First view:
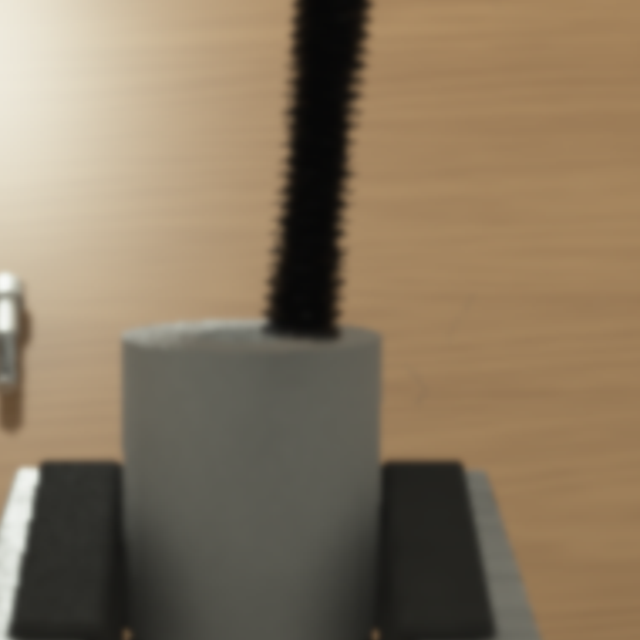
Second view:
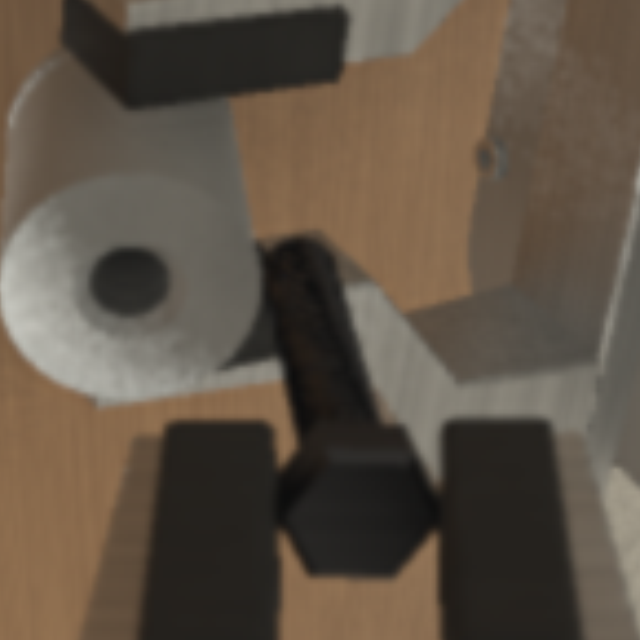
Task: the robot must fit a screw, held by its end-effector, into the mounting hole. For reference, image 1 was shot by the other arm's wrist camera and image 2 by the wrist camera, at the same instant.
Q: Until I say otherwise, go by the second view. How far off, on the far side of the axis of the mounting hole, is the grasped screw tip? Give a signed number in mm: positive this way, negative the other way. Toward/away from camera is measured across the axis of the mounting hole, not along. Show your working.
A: The second view: tip at (298, 269), mounting hole at (130, 290)
The first view: tip at (300, 335), mounting hole at (251, 334)
Let g be the gap along the axis, d the offset away from the second view's camera, and s the offset to the right in the second view
s ≈ 13.2 mm
In the second view it looks -0.8 mm out along the axis: 0.52 g + 0.85 d - 0.07 s = -0.8
In the first view it looks -0.1 mm out along the axis: 0.99 g - 0.03 d - 0.12 s = -0.1
Solving: g = 1.5 mm, d = -0.8 mm
Answer: -0.8

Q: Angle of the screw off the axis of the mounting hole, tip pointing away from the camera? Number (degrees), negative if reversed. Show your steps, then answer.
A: If it were straight, the screw would be seen about 31° from end-on
It's seen about 26° from end-on
Its rear end leans 31 - 26 = 5° towards the camera, so its tip points away from the camera
Answer: 5

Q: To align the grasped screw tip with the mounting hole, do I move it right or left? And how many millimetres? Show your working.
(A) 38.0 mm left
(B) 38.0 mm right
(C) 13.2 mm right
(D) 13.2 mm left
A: Tip at (298, 269), mounting hole at (130, 290)
Gap along the axis ≈ 1.5 mm
Pushed straight in, it lands at (296, 260)
Its miss has a component of 168.9 px right
Scale that way ≈ 12.84 px/mm
Offset = 168.9 / 12.84 = 13.2 mm
Answer: D
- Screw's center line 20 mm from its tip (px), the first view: (328, 48)
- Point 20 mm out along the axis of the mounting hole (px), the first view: (251, 77)
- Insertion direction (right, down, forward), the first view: [0.00, 0.99, 0.16]
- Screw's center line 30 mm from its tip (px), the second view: (348, 468)
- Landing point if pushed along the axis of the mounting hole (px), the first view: (300, 356)
